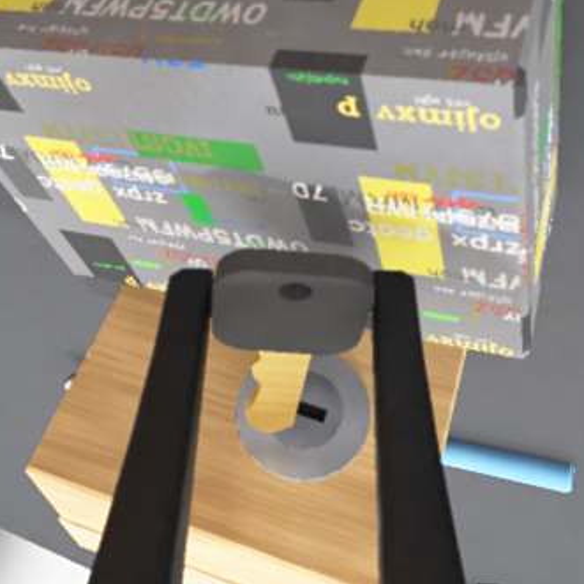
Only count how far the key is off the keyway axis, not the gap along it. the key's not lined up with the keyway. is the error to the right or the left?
to the left
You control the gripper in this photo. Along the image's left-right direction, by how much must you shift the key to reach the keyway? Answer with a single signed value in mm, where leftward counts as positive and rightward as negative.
-5.6 mm
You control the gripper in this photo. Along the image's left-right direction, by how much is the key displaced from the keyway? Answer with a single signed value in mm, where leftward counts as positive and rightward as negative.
+5.6 mm
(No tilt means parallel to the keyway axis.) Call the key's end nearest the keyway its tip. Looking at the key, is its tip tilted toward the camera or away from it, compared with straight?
toward
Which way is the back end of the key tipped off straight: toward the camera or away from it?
The back end is tipped away from the camera.
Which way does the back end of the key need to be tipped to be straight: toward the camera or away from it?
The back end needs to be tipped toward the camera.
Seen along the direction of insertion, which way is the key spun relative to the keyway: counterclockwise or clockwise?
It's spun counterclockwise.
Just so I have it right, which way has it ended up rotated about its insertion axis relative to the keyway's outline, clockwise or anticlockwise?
Anticlockwise
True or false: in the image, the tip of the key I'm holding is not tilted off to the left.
False
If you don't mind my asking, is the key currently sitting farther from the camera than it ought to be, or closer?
closer
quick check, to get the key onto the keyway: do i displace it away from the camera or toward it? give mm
away from the camera, 6.4 mm
